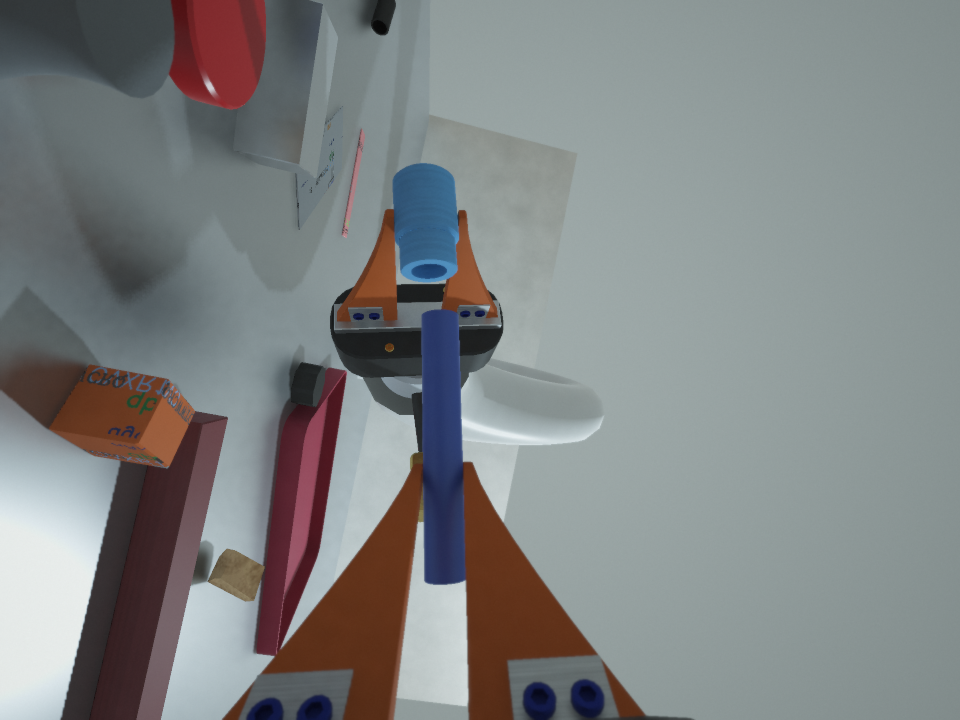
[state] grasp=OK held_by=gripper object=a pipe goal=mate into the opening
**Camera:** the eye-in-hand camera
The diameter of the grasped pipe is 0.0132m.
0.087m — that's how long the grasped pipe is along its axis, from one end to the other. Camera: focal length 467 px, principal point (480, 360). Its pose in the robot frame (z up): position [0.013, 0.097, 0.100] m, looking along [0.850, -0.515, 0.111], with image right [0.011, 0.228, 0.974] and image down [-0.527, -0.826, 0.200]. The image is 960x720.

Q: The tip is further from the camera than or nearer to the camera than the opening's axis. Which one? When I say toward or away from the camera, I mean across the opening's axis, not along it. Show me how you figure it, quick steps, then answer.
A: Tip at (439, 316), opening at (429, 271)
Gap along the axis ≈ 19.1 mm
Pushed straight in, it lands at (436, 266)
Its miss has a component of 5.0 px nearer to the camera
Scale that way ≈ 1.14 px/mm
Offset = 5.0 / 1.14 = 4.4 mm
So: nearer
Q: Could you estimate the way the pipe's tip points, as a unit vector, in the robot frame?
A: [0.72, 0.66, -0.21]
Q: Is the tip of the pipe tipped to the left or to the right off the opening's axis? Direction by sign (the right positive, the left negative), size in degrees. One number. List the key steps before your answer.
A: Tip at (439, 316)
50 mm back along its center line: (442, 459)
If it were straight, that would be at (449, 459)
The difference has a component of 6.2 px to the left
At about 3.04 px/mm, that's 6.2 / 3.04 = 2.0 mm
Its back end leans asin(2.0 / 50) = 2° that way, so its tip points to the right
So: +2
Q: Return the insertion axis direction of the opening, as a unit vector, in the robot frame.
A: [0.70, 0.67, -0.25]
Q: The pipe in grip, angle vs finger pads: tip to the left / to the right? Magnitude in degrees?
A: 0°
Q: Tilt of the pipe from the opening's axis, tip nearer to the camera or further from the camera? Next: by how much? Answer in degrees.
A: 1° further
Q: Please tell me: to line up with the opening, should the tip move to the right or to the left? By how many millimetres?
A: 2.9 mm left
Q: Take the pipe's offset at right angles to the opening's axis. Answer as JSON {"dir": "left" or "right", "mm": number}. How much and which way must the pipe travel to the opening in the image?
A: {"dir": "left", "mm": 2.9}
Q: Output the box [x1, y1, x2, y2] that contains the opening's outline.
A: [411, 263, 447, 278]
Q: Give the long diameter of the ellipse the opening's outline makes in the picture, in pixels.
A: 36
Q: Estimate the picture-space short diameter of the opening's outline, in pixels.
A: 15
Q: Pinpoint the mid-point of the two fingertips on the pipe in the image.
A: (443, 467)
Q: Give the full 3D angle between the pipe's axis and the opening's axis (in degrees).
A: 3
